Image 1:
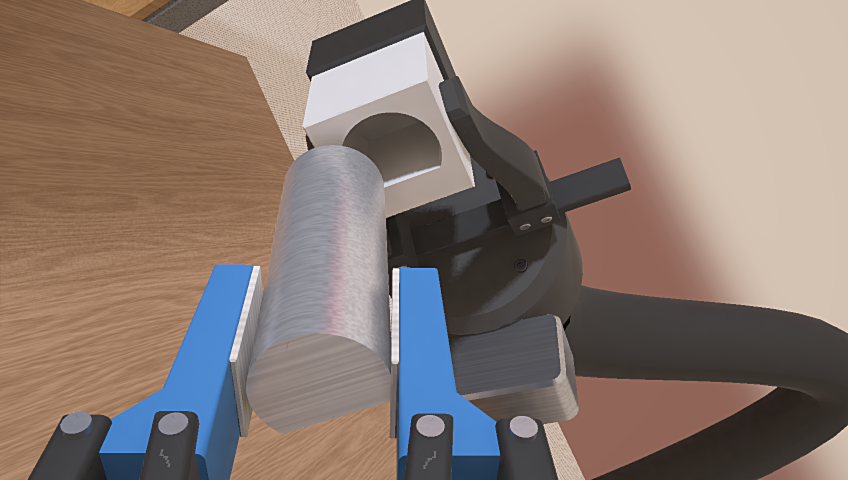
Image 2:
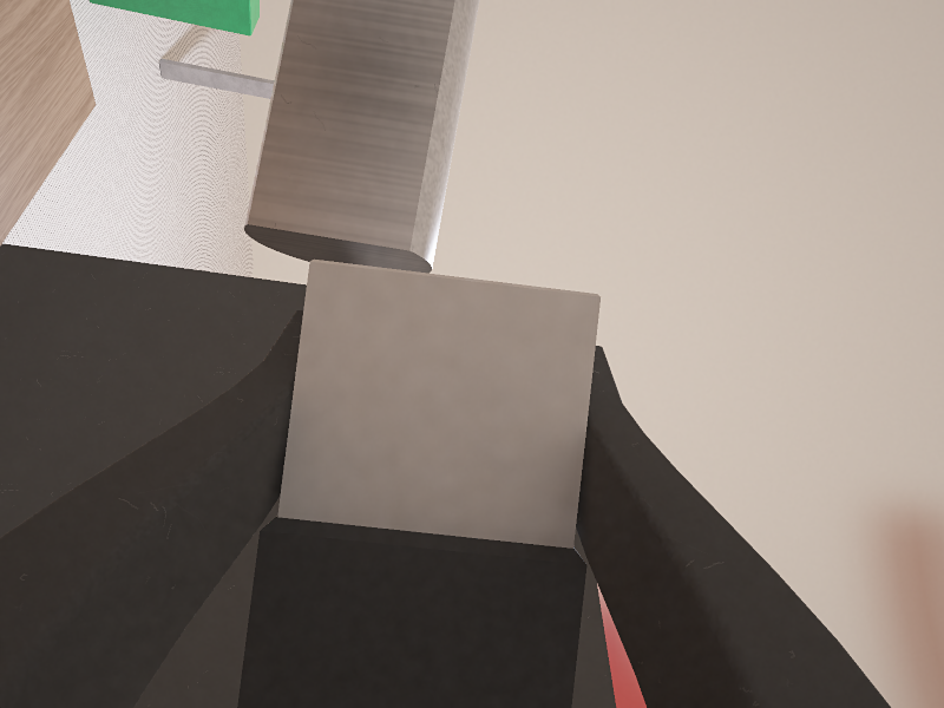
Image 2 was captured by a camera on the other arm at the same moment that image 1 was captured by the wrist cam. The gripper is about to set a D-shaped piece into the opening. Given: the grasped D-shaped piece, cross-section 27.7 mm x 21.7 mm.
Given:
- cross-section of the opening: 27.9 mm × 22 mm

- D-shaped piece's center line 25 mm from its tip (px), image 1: [330, 239]
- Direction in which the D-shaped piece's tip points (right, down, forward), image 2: [-0.17, 0.98, -0.09]

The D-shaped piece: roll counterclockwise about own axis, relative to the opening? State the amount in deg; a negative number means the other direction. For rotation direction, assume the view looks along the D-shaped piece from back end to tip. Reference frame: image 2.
-3

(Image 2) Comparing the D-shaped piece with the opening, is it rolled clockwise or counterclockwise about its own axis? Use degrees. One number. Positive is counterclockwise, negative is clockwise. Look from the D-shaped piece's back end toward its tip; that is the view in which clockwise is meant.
-3
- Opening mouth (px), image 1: [391, 158]

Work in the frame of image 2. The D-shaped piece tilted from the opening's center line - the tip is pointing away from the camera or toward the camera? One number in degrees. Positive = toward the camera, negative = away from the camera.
3

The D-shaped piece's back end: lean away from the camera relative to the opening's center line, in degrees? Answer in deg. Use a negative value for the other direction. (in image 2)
3
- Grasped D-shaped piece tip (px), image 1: [334, 190]
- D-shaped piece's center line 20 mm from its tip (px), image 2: [365, 125]
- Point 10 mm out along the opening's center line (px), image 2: [462, 229]
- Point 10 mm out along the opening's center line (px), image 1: [391, 177]
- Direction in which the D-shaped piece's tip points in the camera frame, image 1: [-0.06, -0.54, 0.84]

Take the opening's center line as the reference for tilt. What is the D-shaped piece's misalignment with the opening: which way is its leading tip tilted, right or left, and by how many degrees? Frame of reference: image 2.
Left, 3 degrees

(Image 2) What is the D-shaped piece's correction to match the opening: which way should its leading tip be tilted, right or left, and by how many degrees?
Right, 3 degrees
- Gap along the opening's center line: 4.1 mm
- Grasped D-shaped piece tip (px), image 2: [340, 252]
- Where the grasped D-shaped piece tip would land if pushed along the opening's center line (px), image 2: [337, 279]
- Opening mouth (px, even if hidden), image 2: [454, 294]
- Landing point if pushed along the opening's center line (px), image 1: [335, 182]
